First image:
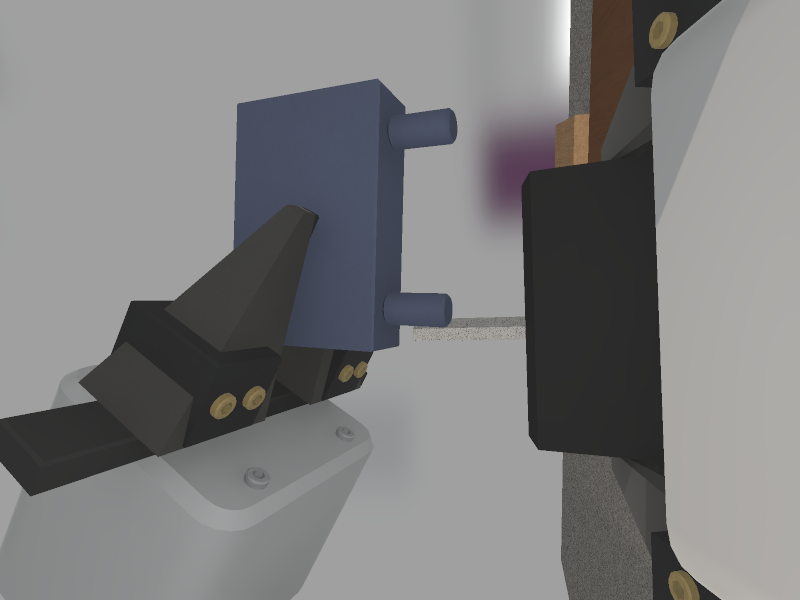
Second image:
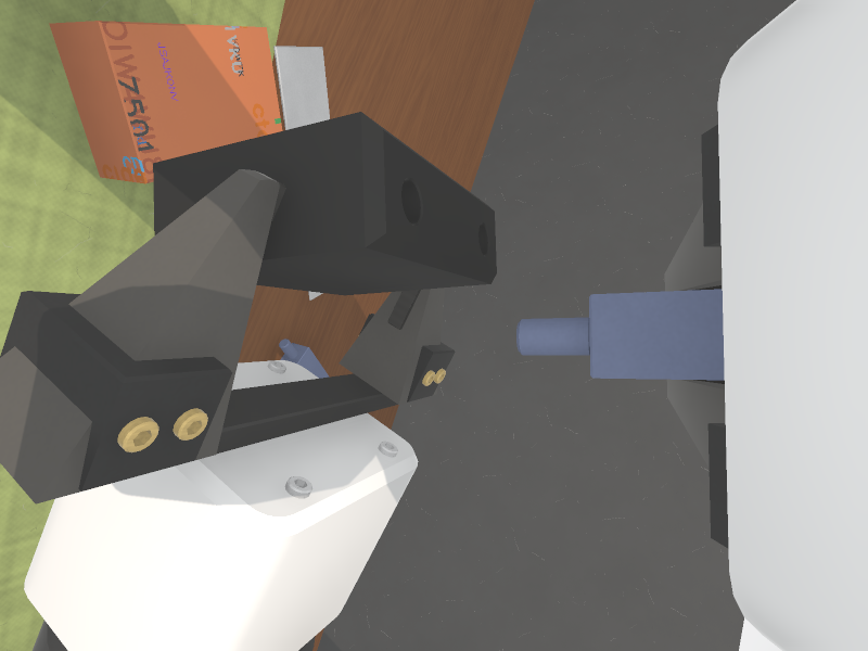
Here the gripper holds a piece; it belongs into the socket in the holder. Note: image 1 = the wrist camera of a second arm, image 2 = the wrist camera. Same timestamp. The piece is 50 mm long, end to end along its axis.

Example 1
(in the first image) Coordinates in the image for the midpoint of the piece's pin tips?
(450, 218)
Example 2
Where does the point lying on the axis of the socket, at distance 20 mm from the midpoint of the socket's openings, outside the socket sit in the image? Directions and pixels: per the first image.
(449, 311)
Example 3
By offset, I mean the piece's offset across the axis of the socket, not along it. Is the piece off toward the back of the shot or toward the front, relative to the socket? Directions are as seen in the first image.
Toward the front
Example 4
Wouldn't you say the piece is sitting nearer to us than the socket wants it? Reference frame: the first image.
Yes
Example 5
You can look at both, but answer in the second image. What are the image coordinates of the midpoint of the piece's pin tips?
(536, 336)
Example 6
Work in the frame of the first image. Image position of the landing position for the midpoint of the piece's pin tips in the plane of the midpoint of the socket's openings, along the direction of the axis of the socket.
(507, 212)
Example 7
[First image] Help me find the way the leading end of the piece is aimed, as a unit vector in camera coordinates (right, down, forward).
[0.92, 0.03, -0.39]
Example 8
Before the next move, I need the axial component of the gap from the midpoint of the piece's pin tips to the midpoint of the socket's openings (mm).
11.4 mm
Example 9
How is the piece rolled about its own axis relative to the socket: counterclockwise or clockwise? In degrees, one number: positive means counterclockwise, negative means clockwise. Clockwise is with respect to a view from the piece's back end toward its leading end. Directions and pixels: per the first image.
-0.2
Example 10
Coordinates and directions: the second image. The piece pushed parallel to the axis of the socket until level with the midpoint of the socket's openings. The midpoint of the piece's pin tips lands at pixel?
(487, 338)
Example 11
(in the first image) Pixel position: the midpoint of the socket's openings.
(529, 309)
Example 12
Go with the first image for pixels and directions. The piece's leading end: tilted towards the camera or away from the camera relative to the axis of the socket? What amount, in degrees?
away, 0.9°
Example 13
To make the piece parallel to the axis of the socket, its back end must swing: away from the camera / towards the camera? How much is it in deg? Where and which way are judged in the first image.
away, 0.9°
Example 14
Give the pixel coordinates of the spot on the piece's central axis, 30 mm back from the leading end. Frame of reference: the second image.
(683, 335)
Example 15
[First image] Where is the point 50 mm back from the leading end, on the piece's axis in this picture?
(254, 227)
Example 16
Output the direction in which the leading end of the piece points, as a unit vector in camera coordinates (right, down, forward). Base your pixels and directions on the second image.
[-0.94, 0.02, 0.35]
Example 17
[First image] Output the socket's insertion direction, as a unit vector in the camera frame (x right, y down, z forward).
[0.91, -0.03, -0.40]
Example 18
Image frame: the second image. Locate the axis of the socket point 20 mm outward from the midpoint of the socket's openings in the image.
(554, 210)
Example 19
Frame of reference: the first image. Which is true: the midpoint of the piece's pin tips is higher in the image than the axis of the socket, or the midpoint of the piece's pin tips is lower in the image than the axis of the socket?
higher
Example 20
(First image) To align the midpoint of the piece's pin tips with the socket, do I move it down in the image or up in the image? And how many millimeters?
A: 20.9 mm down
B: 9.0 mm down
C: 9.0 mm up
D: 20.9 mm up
A
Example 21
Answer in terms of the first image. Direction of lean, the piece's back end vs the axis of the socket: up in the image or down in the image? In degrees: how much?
up, 3.3°
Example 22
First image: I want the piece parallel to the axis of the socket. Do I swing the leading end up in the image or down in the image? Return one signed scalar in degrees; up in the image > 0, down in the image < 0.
3.3
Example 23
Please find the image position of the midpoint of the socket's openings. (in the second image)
(454, 223)
